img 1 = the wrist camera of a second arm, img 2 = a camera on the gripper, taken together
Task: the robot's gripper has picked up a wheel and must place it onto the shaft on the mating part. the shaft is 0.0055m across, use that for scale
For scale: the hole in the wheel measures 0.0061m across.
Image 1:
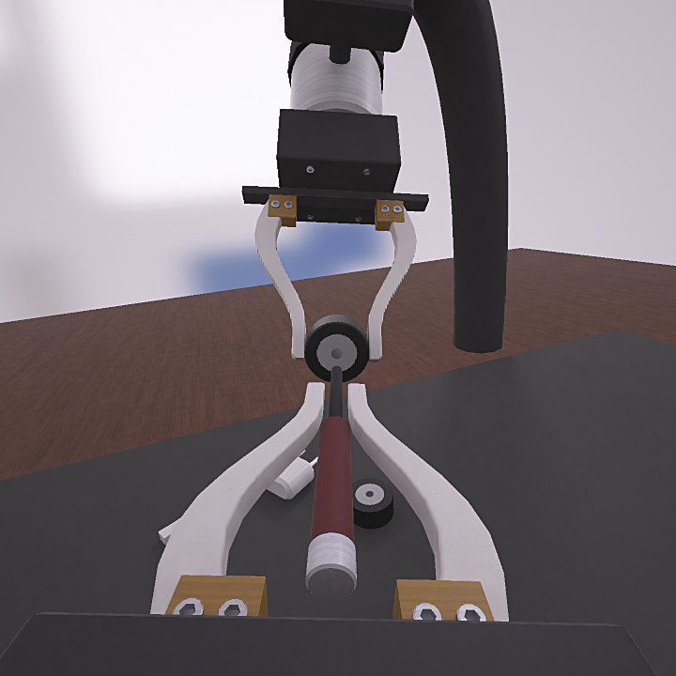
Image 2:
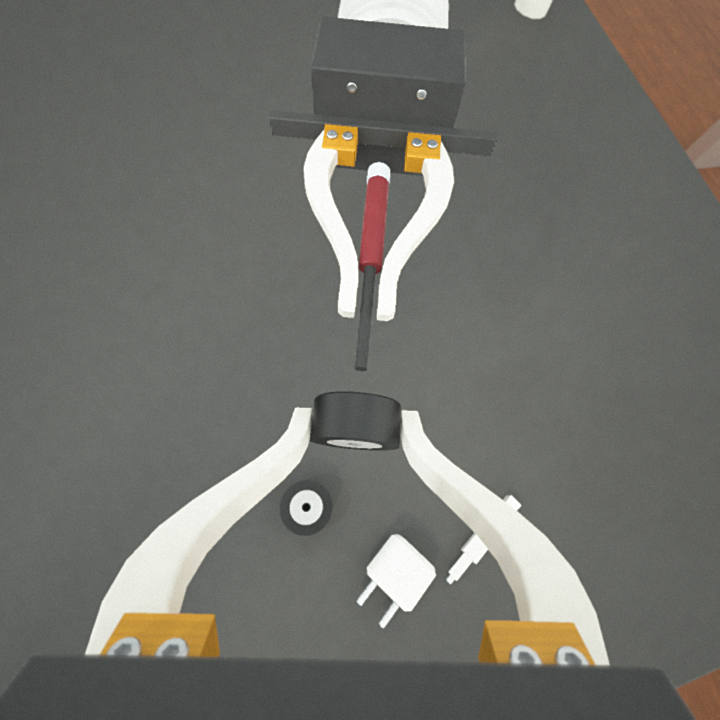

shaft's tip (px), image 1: (336, 370)
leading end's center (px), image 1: (336, 353)
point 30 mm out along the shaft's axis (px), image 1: (337, 348)
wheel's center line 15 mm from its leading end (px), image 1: (336, 344)
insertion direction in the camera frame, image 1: [0.00, 0.34, -0.94]
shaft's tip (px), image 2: (360, 369)
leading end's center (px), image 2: (358, 402)
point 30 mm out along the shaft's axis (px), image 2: (354, 441)
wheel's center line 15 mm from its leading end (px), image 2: (354, 440)
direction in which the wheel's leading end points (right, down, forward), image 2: [0.08, -0.94, 0.32]
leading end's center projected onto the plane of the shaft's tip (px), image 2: (361, 366)
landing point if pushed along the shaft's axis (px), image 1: (336, 365)
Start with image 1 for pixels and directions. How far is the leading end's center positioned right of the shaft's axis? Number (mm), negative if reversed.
0
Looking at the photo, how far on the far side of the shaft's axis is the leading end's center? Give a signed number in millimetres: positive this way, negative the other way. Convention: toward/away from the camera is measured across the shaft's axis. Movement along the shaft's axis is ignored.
-3
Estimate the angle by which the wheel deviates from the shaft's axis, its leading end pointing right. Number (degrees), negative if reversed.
+0.5
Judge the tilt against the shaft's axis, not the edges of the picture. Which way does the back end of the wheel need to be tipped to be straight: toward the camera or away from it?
The back end needs to be tipped toward the camera.
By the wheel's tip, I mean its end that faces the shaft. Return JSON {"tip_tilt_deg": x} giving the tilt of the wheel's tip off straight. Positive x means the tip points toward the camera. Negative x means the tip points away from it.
{"tip_tilt_deg": 2.6}
